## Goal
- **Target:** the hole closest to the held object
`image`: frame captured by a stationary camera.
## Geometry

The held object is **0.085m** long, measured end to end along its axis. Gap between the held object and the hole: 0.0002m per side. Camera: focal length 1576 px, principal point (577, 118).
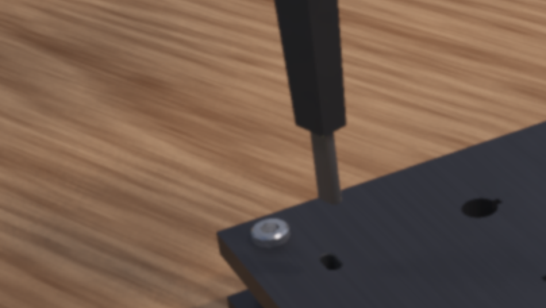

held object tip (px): (329, 199)
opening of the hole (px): (330, 261)
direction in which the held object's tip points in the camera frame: [0.03, 0.87, 0.49]
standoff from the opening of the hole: 11 mm
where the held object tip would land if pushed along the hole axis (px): (338, 270)
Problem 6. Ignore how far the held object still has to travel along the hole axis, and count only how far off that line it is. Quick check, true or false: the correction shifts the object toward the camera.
False
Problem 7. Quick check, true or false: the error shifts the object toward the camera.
True
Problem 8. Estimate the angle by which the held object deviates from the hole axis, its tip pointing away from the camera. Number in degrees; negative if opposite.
0
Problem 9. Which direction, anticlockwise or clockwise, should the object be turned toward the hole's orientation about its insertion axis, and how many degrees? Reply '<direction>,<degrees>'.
clockwise,18
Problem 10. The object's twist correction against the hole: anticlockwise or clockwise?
The twist correction is clockwise.
